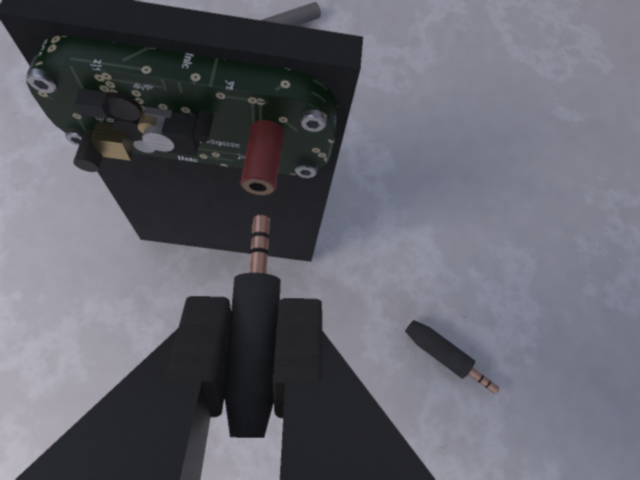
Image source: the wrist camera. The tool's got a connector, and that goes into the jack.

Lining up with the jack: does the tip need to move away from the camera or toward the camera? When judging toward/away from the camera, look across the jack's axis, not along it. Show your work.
Tip at (261, 216), jack at (257, 187)
Gap along the axis ≈ 7.3 mm
Pushed straight in, it lands at (266, 186)
Its miss has a component of 2.0 px toward the camera
Scale that way ≈ 2.2 px/mm
Offset = 2.0 / 2.2 = 0.9 mm
Answer: Away
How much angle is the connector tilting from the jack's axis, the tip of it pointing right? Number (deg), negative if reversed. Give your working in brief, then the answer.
Tip at (261, 216)
30 mm back along its center line: (252, 361)
If it were straight, that would be at (238, 360)
The difference has a component of 14.1 px right
At about 5.39 px/mm, that's 14.1 / 5.39 = 2.6 mm
Its rear end leans asin(2.6 / 30) = 5° that way, so its tip points left
Answer: -5
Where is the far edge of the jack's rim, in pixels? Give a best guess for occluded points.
(257, 191)
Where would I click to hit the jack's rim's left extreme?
(248, 185)
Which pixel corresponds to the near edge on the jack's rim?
(258, 182)
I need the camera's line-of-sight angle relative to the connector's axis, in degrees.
65°
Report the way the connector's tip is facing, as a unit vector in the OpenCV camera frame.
[0.01, -0.92, 0.39]
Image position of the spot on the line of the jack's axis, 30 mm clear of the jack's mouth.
(234, 321)
